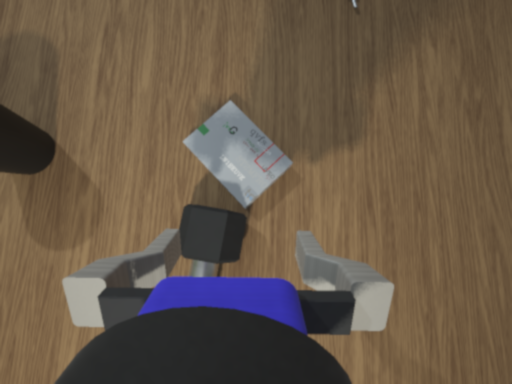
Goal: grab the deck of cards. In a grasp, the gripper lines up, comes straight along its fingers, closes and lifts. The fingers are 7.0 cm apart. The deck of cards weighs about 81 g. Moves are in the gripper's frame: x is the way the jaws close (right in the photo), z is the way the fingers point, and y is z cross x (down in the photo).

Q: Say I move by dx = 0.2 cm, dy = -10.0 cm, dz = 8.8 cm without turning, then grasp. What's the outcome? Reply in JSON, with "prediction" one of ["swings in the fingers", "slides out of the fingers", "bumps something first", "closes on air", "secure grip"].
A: {"prediction": "closes on air"}

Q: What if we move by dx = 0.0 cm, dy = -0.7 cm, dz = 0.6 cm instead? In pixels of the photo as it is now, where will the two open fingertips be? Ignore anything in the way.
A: [182, 226] and [295, 228]

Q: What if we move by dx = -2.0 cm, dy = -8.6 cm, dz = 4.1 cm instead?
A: [160, 97] and [264, 98]

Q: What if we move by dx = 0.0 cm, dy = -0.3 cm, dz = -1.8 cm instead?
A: [169, 253] and [301, 255]

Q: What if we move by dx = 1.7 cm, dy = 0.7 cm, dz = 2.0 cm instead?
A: [214, 237] and [315, 239]
